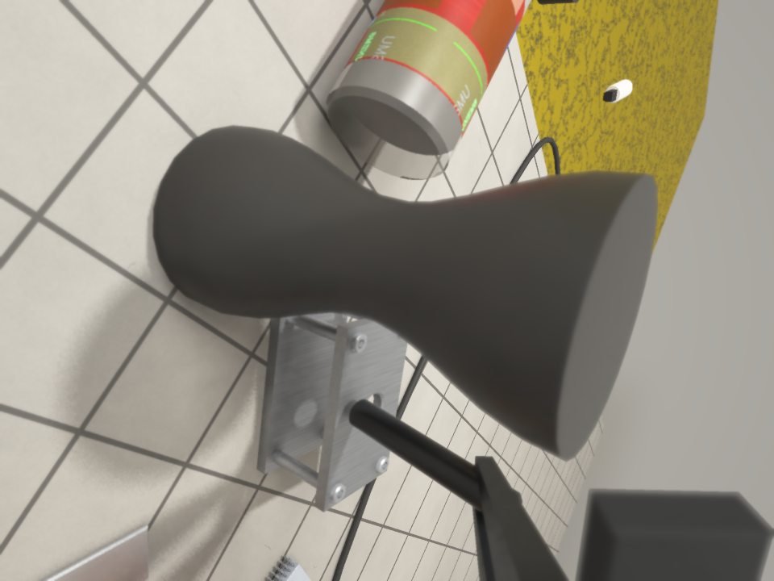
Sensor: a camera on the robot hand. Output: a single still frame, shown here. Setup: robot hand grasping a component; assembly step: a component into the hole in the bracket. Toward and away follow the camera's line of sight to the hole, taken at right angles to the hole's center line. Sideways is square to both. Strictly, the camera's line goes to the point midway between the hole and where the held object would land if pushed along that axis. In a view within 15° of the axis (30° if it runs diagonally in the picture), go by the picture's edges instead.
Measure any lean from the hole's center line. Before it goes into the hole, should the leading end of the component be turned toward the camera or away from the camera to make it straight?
toward
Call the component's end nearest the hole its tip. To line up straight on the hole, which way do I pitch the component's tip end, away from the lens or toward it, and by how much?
Toward the lens, 7°
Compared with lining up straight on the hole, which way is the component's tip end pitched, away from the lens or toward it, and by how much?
Away from the lens, 7°
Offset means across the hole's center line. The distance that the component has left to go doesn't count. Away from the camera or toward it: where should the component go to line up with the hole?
Away from it
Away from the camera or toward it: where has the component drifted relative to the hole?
Toward it
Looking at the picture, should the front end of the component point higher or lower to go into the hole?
lower
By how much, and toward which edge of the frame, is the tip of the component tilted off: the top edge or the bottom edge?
5° toward the top edge
